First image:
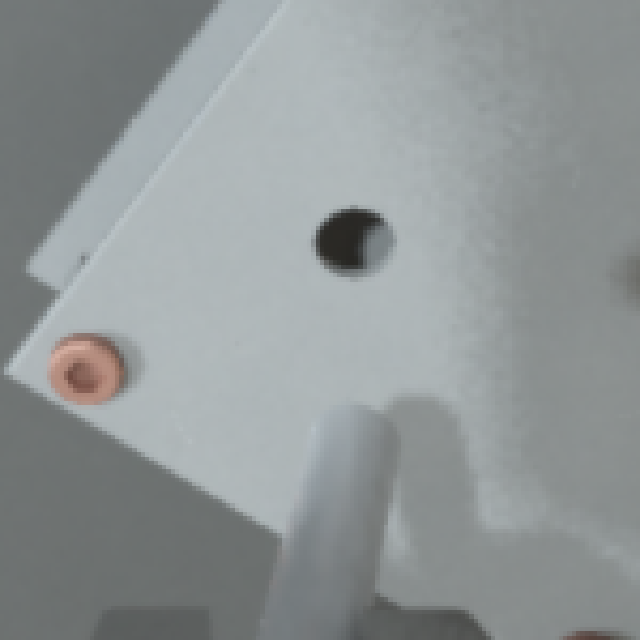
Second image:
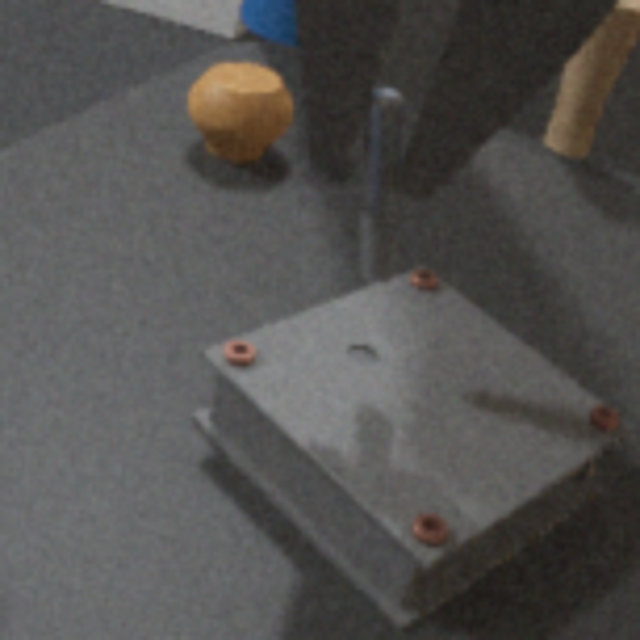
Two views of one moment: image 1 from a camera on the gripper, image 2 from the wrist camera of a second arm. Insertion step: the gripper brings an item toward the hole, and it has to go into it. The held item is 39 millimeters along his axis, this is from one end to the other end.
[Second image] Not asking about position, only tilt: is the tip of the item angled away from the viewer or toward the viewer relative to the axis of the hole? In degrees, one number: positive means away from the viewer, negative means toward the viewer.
-1
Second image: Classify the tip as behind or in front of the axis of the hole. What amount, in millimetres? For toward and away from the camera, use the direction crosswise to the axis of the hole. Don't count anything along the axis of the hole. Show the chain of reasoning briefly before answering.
The second image: tip at (378, 278), hole at (362, 355)
The first image: tip at (357, 433), hole at (354, 243)
Let g be the gap along the axis, d the offset away from the second image's camera, and s the offset to the right in the second image
s ≈ -1.1 mm
In the second image it looks 15.3 mm out along the axis: 0.8 g + 0.61 d = 15.3
In the first image it looks 14.3 mm out along the axis: 0.51 g - 0.86 d + 0.05 s = 14.3
Solving: g = 21.9 mm, d = -3.7 mm
=> 3.7 mm in front
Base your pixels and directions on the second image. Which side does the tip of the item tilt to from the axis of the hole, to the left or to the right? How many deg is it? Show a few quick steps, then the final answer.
Tip at (378, 278)
30 mm back along its center line: (383, 138)
If it were straight, that would be at (412, 144)
The difference has a component of 30.0 px to the left
At about 5.45 px/mm, that's 30.0 / 5.45 = 5.5 mm
Its rear end leans asin(5.5 / 30) = 11° that way, so its tip points to the right
=> 11 degrees right
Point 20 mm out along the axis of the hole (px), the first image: (368, 377)
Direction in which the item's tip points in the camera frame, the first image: [0.28, -0.33, 0.90]
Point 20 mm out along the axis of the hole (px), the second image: (383, 278)
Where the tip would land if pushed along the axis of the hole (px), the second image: (355, 363)
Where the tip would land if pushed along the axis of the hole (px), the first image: (343, 280)
